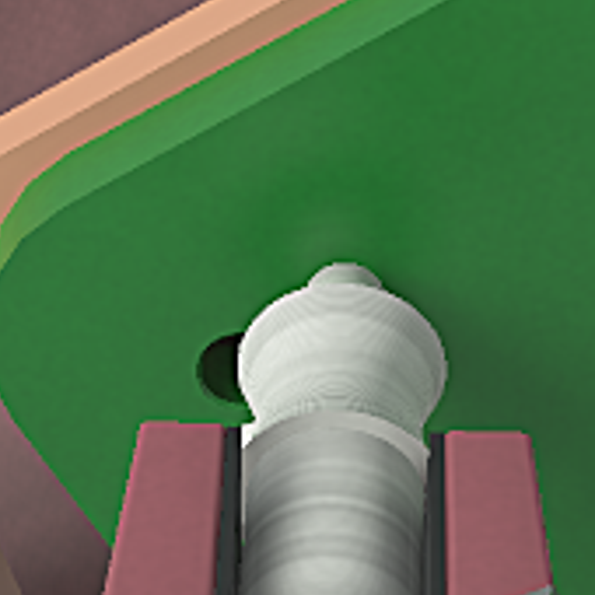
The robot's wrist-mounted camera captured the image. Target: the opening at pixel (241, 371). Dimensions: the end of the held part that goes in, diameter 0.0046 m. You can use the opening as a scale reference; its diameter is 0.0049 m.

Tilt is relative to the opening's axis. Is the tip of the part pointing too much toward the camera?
Yes

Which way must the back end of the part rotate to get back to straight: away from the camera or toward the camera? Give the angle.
Toward the camera, 4.4°

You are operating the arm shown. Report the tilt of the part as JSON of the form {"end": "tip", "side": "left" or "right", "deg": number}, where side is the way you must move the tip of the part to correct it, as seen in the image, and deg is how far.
{"end": "tip", "side": "left", "deg": 3.7}

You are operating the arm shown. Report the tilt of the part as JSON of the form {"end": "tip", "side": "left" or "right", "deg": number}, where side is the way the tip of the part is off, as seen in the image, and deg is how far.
{"end": "tip", "side": "right", "deg": 3.7}

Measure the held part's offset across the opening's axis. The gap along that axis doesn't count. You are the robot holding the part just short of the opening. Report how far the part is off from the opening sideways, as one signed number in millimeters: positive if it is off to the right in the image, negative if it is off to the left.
+6.4 mm

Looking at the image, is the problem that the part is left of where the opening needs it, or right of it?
It's right of it.

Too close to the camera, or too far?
Too close.
